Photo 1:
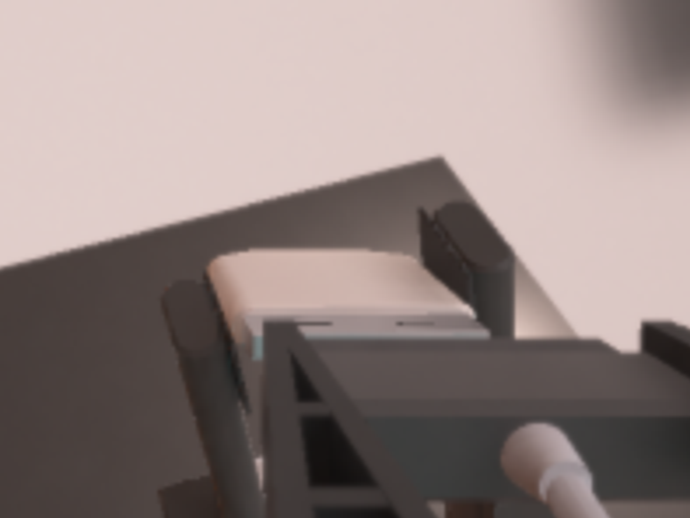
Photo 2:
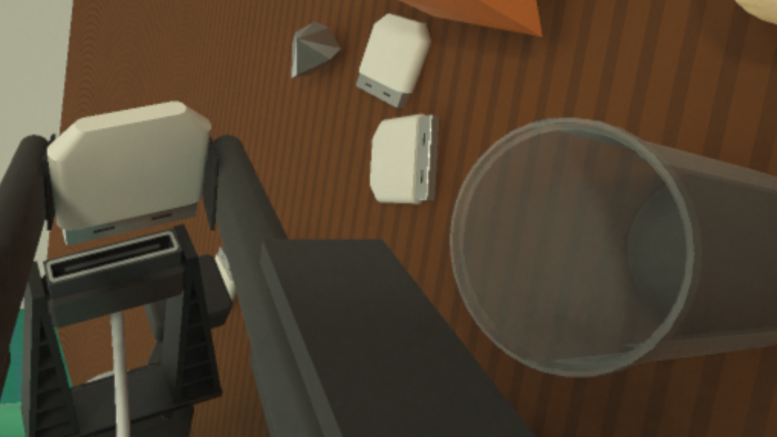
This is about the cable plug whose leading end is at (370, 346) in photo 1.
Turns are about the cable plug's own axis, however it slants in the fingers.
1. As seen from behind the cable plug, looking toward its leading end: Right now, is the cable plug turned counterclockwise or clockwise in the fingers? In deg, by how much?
Counterclockwise, 17°
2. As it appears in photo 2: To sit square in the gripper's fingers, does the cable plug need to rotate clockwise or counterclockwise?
Clockwise
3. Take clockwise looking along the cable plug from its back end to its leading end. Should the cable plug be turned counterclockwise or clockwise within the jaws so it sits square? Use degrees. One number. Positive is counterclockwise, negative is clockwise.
-17
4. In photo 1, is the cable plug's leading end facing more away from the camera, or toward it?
Toward
